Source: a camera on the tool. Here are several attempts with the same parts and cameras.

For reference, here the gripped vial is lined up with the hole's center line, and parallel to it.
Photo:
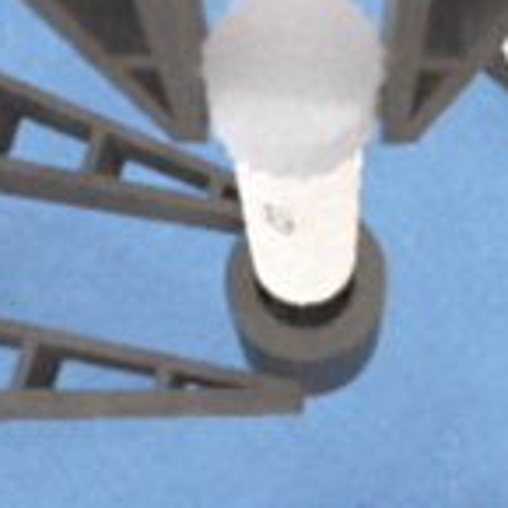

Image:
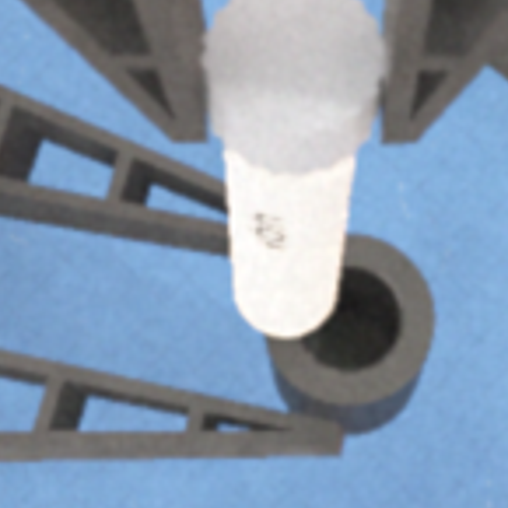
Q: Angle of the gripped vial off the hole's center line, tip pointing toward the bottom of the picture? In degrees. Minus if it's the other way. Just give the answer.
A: 5
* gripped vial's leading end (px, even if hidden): [285, 289]
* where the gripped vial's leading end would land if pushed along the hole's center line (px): [286, 297]

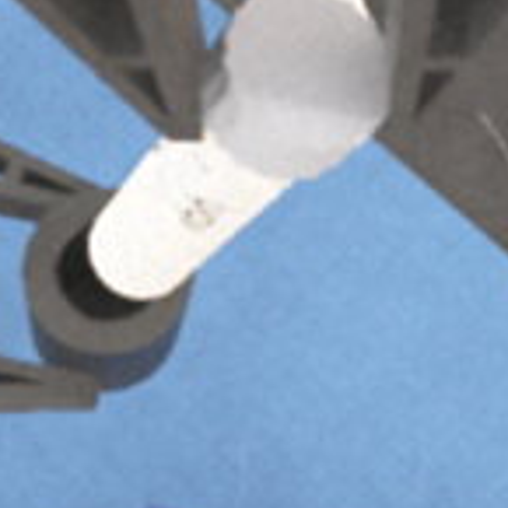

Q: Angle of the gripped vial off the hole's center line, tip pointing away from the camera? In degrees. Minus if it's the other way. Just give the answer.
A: -1
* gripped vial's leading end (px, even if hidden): [140, 248]
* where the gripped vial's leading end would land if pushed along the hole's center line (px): [137, 267]

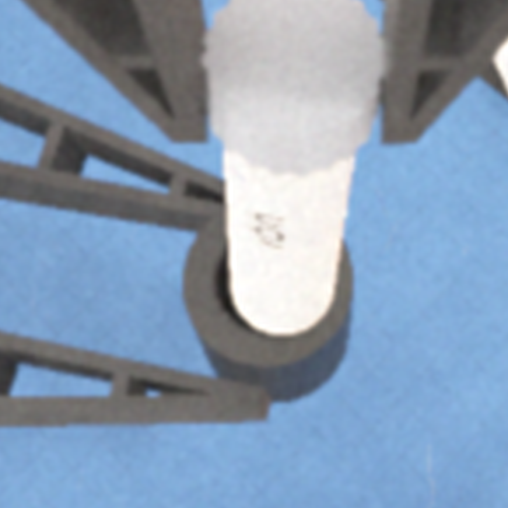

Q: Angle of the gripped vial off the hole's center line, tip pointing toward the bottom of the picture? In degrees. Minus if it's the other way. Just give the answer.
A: 5
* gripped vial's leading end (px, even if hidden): [283, 286]
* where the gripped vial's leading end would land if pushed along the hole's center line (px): [283, 293]

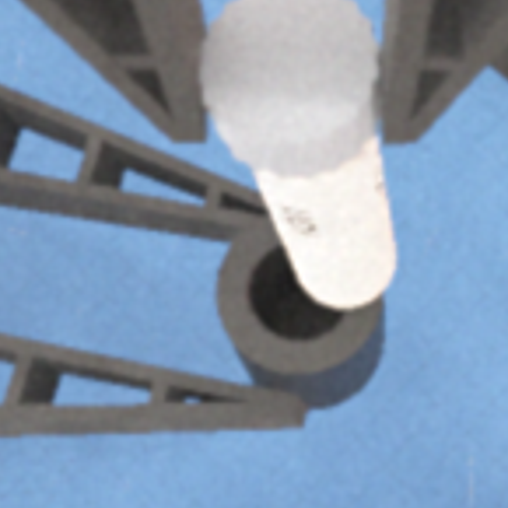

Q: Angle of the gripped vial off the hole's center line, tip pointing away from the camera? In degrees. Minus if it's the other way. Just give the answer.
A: -1
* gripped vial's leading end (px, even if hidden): [346, 259]
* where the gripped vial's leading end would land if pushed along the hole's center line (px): [347, 273]

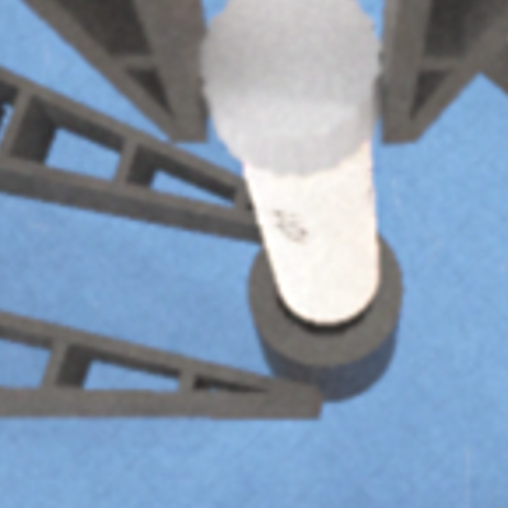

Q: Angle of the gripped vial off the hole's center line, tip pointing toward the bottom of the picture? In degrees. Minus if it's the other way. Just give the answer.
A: 2
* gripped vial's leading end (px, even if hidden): [328, 274]
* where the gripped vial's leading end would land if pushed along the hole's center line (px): [330, 312]

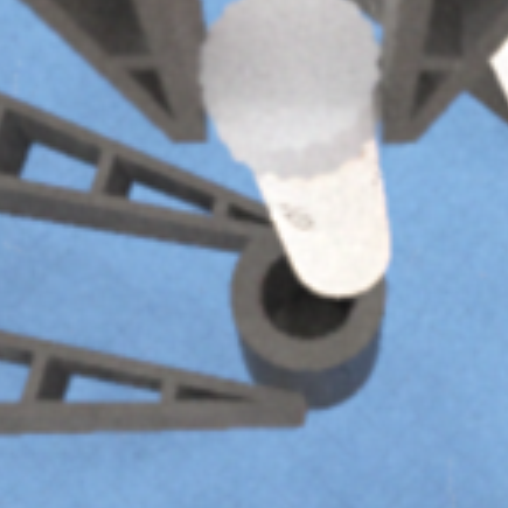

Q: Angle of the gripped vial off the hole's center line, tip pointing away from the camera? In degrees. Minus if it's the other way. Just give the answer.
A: 3
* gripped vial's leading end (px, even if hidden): [340, 248]
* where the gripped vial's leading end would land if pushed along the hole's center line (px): [339, 290]

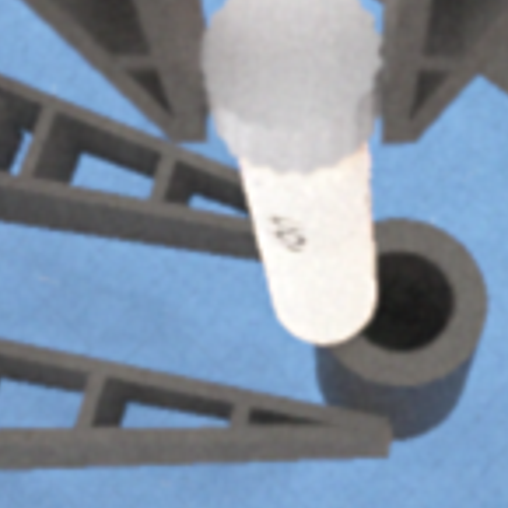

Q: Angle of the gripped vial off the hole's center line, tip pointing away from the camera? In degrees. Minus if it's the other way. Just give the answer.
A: 0
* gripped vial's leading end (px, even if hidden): [324, 296]
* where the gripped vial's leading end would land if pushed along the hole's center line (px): [324, 299]
